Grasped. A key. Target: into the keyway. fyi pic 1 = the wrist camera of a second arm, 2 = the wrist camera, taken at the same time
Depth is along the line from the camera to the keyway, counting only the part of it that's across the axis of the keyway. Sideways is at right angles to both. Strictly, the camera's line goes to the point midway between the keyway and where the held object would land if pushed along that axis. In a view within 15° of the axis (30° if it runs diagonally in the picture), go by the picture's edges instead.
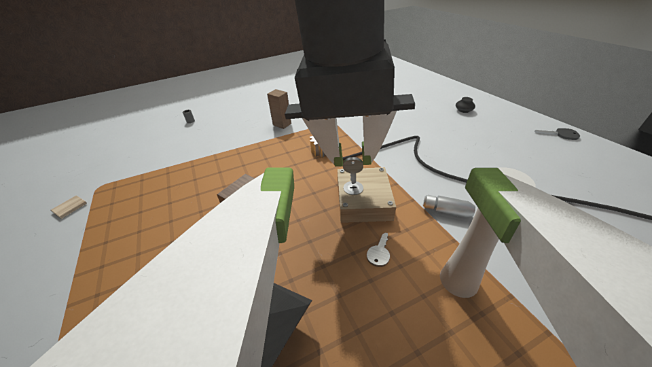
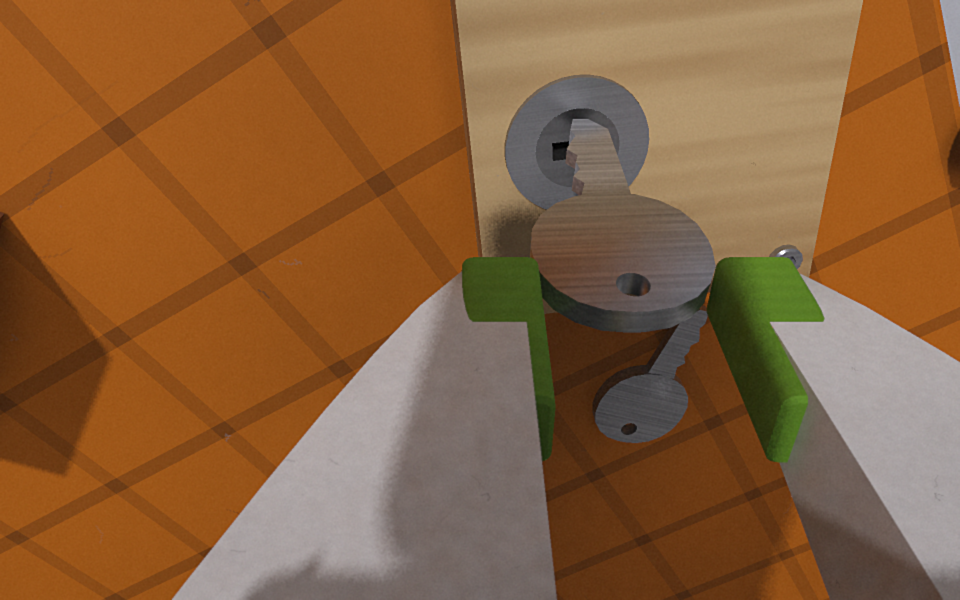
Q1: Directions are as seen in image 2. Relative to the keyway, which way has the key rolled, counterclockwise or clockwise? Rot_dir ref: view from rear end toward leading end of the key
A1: clockwise
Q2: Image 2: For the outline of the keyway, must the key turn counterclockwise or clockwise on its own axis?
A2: counterclockwise
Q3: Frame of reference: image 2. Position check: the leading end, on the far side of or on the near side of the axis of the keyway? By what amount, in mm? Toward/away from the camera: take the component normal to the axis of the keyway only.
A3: near side, 4.5 mm
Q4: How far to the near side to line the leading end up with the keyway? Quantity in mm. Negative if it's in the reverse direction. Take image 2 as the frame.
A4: -4.5
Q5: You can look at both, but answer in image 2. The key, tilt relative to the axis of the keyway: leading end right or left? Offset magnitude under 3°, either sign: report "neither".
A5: right
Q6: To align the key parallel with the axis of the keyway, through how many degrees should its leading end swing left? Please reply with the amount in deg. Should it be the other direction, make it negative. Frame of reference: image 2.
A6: +5
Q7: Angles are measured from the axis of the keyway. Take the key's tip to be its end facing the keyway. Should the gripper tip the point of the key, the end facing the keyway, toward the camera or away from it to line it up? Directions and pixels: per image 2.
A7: Away from it
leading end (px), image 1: [352, 183]
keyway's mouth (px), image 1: [353, 187]
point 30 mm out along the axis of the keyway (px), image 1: [354, 167]
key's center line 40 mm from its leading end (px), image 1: [353, 159]
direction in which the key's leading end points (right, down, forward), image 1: [0.07, 0.63, 0.77]
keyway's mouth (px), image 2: [577, 148]
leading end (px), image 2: [579, 125]
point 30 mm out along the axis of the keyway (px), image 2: [624, 247]
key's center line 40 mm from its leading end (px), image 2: [636, 314]
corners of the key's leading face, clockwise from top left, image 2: [572, 119], [587, 118], [585, 132], [571, 133]
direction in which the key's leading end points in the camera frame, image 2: [-0.07, -0.70, 0.71]
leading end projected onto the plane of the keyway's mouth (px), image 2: [576, 120]
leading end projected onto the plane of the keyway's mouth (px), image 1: [352, 184]
